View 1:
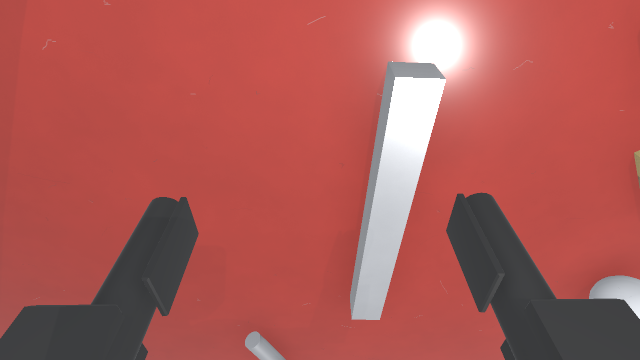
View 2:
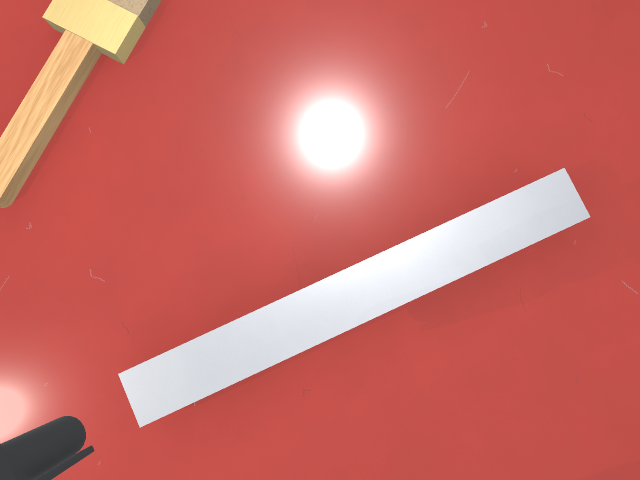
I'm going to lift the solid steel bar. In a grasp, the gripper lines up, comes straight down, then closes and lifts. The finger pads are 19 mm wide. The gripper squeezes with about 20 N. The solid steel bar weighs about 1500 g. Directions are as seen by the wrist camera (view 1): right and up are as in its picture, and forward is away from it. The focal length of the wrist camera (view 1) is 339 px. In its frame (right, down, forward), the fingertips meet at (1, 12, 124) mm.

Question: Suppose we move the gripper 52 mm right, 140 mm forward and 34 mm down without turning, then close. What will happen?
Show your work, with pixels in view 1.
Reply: Open fingertips: (327, 240) and (448, 238)
Their height above the table: 31 mm
Way in: clear.
Between the pads: nothing. They close 5 mm short of it.
Answer: The fingers miss it, and close on air.
